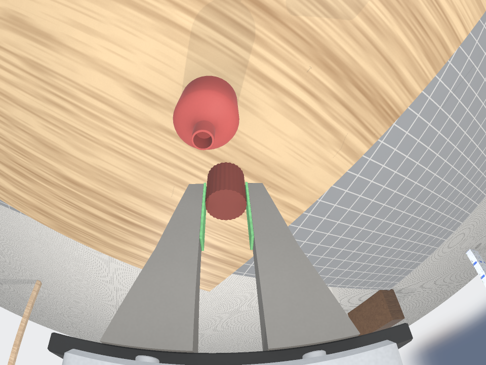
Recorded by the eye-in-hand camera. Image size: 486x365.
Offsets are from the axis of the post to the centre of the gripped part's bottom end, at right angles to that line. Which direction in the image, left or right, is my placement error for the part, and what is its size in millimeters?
Right, 11.4 mm

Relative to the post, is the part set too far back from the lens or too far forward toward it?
Too far back from the lens, 11.3 mm.

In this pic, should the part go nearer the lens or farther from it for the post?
Nearer

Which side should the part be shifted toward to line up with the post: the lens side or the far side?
the lens side
